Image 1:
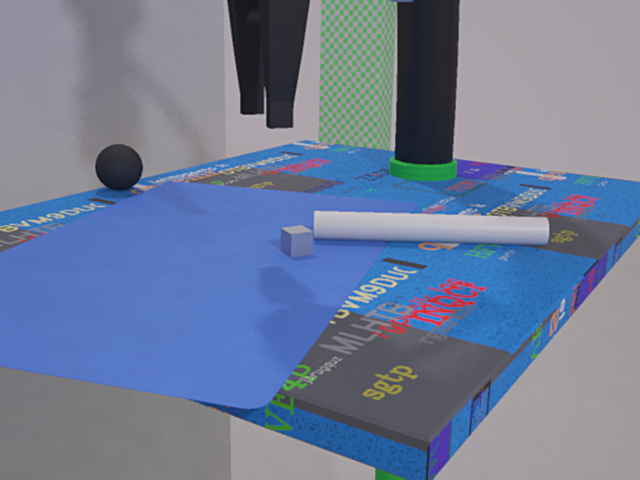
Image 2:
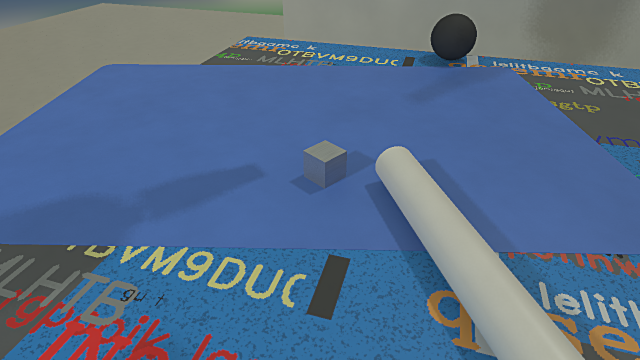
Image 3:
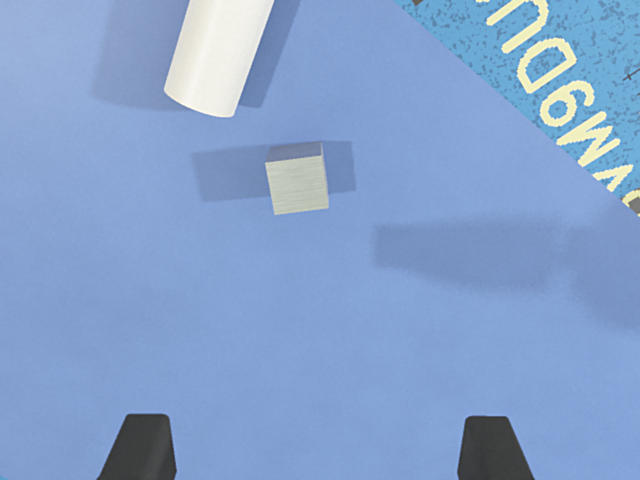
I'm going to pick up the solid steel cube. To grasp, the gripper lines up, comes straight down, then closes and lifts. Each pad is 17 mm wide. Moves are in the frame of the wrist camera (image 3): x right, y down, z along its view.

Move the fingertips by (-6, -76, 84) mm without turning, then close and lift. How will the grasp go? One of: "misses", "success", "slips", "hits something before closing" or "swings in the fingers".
success
